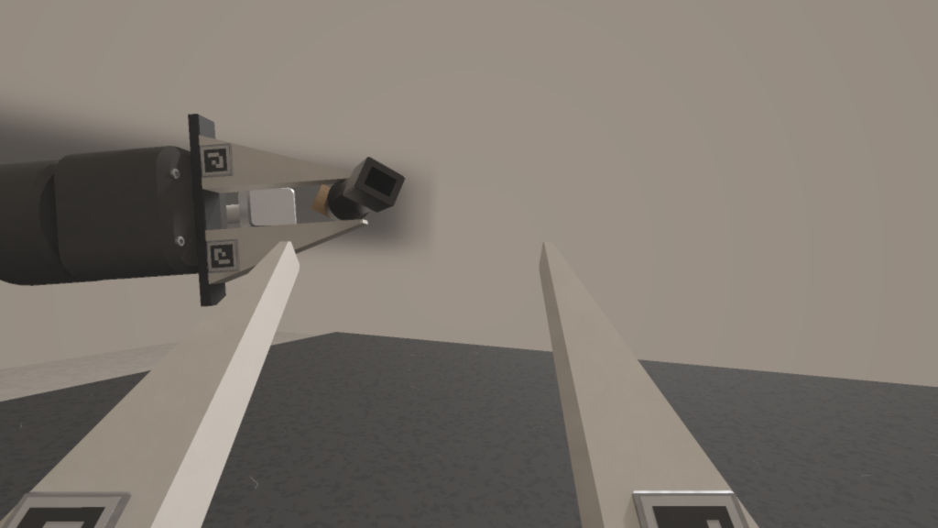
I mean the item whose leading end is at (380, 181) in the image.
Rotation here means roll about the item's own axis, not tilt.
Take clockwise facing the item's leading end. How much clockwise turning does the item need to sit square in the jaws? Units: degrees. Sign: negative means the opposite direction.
-27.4

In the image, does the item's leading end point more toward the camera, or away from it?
toward

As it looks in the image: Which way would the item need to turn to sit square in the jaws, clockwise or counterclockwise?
counterclockwise

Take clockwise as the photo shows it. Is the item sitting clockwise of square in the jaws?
yes
